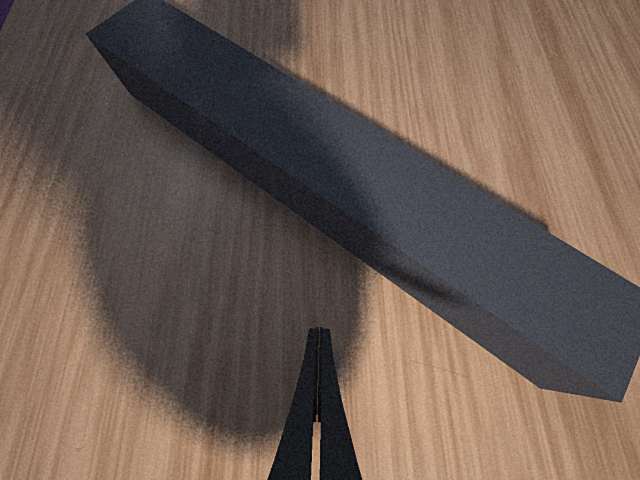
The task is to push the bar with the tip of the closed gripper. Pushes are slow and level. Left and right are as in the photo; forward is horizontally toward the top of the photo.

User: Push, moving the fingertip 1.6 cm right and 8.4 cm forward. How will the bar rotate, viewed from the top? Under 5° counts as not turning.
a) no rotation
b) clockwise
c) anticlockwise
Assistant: c

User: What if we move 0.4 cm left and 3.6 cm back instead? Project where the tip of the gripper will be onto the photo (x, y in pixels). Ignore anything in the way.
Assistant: (305, 456)

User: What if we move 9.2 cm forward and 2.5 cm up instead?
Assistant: (319, 75)

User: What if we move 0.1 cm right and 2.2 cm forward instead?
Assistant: (323, 272)

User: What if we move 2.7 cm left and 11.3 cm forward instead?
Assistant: (263, 85)

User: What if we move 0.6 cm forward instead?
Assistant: (320, 317)
